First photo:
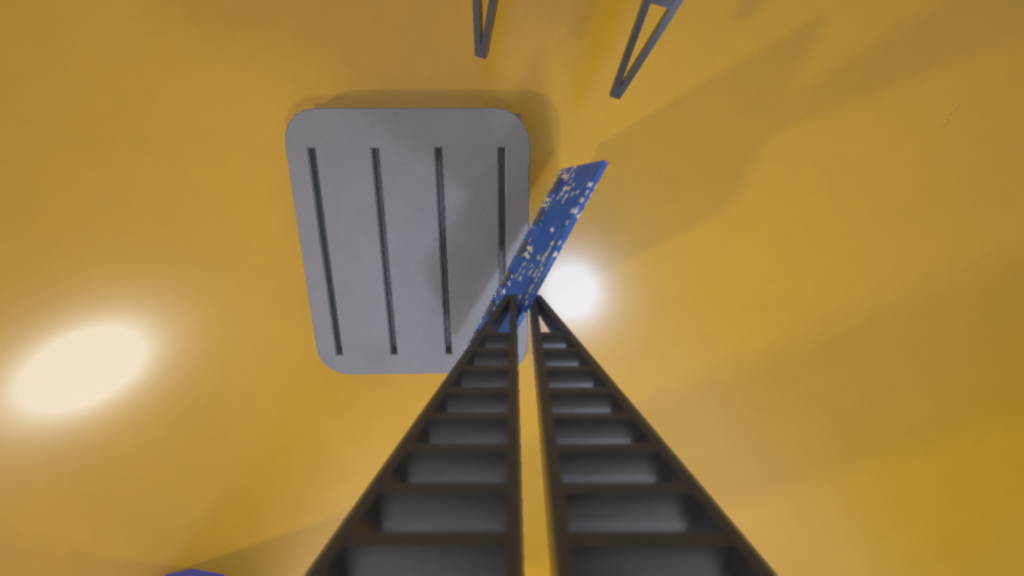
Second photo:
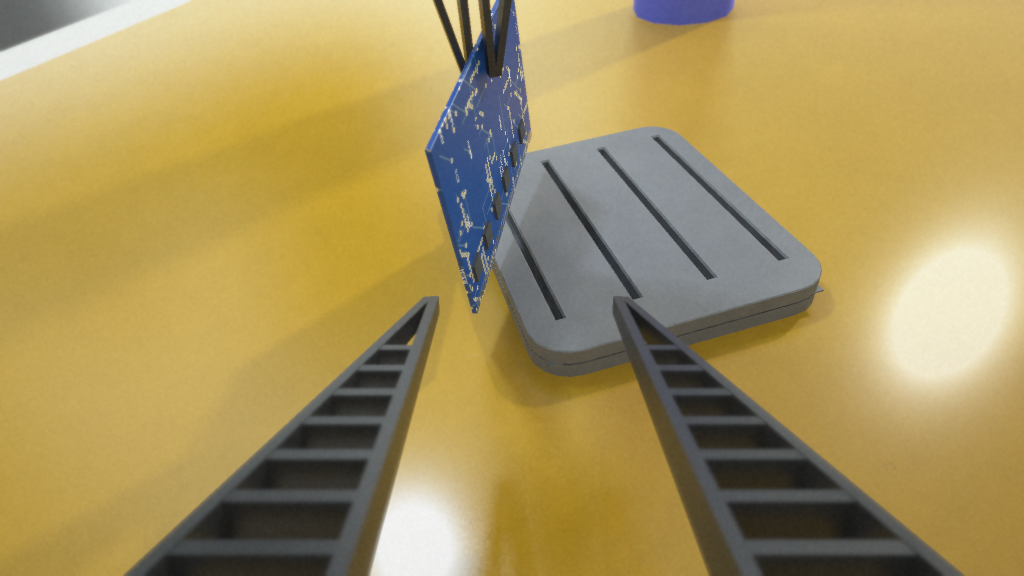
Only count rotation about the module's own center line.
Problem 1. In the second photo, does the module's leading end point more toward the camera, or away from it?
Away

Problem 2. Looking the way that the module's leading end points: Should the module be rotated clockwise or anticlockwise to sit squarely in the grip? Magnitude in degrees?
Anticlockwise, 28.0 degrees

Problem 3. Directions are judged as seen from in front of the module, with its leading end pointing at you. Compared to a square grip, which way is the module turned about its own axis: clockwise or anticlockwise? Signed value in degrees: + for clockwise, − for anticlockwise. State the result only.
-28.0
